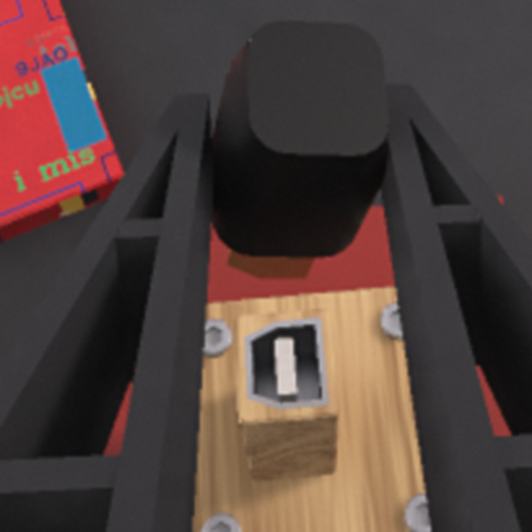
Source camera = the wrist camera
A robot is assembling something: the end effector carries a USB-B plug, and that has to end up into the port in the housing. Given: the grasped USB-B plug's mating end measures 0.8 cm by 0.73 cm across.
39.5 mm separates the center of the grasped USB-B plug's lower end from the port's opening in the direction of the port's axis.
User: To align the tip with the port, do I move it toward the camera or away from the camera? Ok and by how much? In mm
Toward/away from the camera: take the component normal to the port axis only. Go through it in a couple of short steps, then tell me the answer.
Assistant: Tip at (264, 236), port at (285, 364)
Gap along the axis ≈ 39.5 mm
Pushed straight in, it lands at (277, 359)
Its miss has a component of 5.9 px away from the camera
Scale that way ≈ 8.64 px/mm
Offset = 5.9 / 8.64 = 0.7 mm
So: Toward, 0.7 mm
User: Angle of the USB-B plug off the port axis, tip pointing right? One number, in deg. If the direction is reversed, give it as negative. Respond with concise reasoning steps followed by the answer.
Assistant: Tip at (264, 236)
20 mm back along its center line: (297, 142)
If it were straight, that would be at (255, 144)
The difference has a component of 42.3 px right
At about 12.45 px/mm, that's 42.3 / 12.45 = 3.4 mm
Its rear end leans asin(3.4 / 20) = 10° that way, so its tip points left
So: -10
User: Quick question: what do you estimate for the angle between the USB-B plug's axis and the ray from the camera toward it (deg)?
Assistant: 23°
